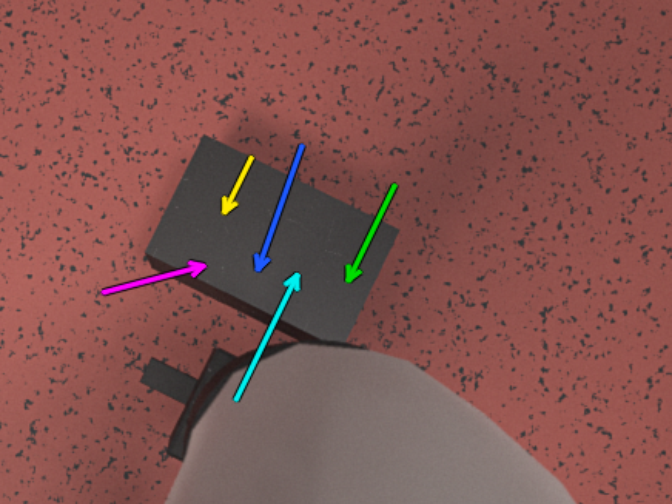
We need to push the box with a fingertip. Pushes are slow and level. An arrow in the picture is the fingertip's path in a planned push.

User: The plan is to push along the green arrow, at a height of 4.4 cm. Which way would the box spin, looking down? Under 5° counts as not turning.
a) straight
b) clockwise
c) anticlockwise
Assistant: b
